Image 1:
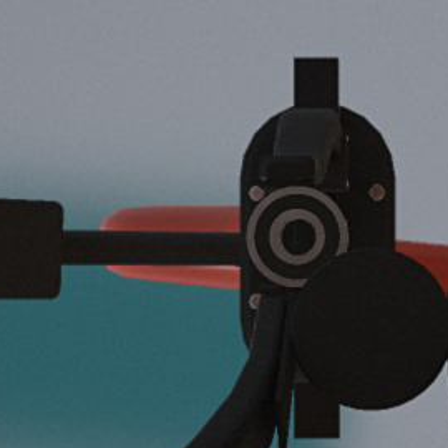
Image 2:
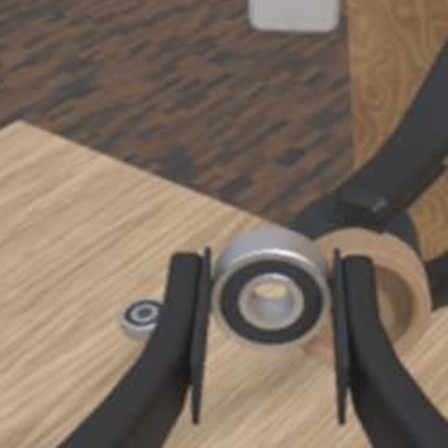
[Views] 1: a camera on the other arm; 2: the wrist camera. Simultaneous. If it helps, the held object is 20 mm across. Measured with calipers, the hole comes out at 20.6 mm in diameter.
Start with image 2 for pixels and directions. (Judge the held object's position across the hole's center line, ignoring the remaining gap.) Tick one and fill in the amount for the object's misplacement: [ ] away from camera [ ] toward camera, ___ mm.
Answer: Toward camera, 16 mm
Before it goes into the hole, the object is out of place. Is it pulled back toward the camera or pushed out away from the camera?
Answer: Pulled back
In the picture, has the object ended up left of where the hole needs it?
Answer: Yes
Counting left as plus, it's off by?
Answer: 15 mm
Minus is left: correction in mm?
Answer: 15 mm
